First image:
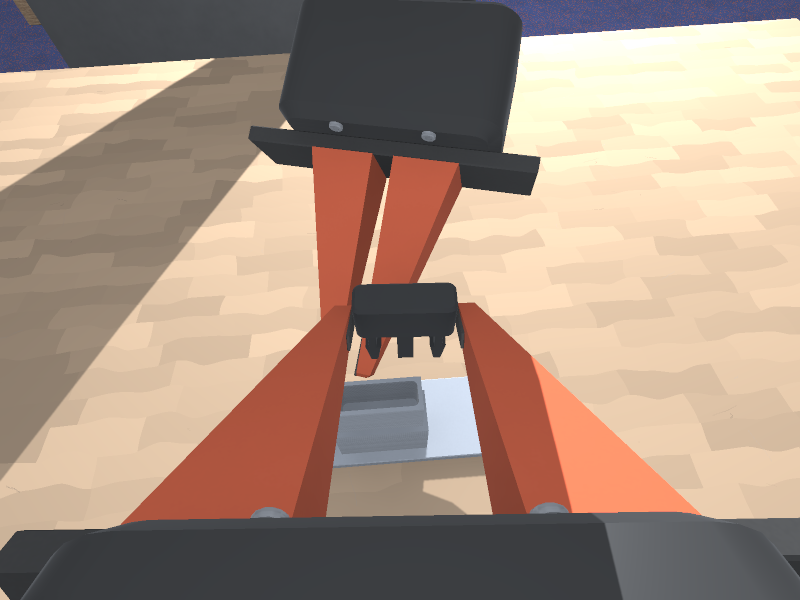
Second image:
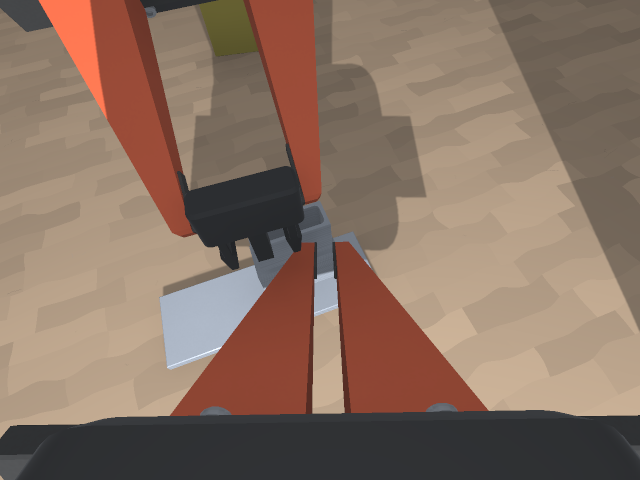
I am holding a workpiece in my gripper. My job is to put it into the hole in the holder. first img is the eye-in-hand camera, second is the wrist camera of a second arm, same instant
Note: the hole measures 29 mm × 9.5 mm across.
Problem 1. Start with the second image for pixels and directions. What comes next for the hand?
Roll the workpiece 3° anticlockwise, as seen from its back end. Shift the workpiece 10.8 mm to the right and 14.1 mm further from the camera. Then slide it straight in.
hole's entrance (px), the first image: [377, 395]
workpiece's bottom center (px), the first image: [405, 348]
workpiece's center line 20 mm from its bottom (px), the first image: [404, 319]
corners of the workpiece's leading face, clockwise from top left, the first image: [371, 339], [439, 337], [440, 357], [370, 359]
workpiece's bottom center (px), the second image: [264, 251]
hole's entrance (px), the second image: [287, 224]
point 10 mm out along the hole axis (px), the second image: [283, 209]
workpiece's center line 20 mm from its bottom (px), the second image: [251, 217]
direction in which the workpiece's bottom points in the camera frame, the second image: [0.07, 0.54, 0.84]
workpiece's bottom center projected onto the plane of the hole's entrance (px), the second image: [269, 262]
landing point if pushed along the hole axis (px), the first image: [405, 358]
